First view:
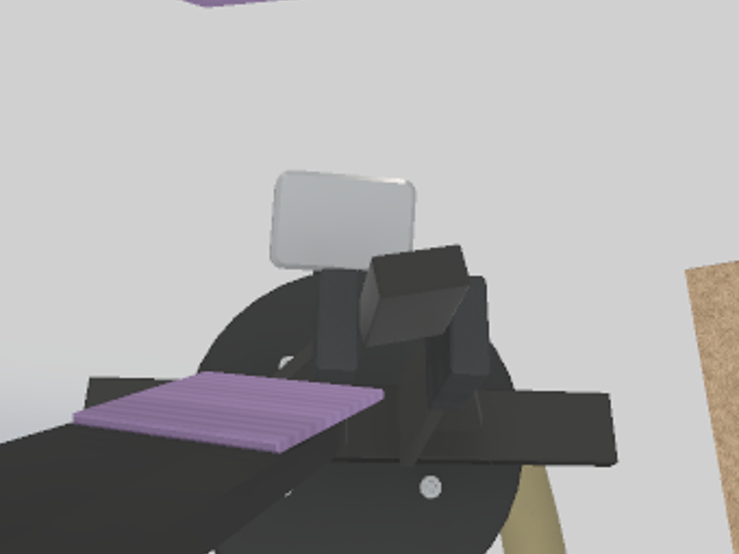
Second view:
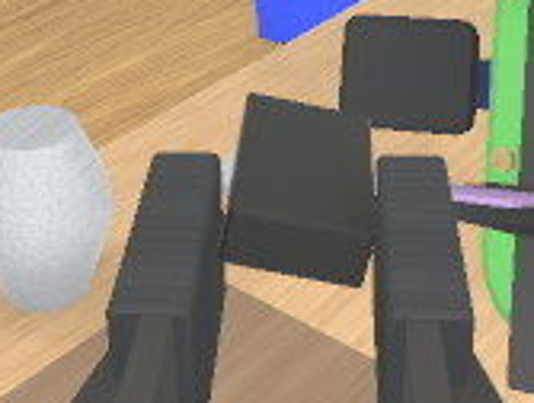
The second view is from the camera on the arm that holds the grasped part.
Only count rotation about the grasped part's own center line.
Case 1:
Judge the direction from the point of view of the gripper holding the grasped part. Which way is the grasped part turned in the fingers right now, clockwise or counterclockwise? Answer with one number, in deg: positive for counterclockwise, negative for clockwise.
-12.1
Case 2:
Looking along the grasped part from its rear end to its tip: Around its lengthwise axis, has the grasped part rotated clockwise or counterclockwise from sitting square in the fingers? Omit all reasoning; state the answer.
clockwise
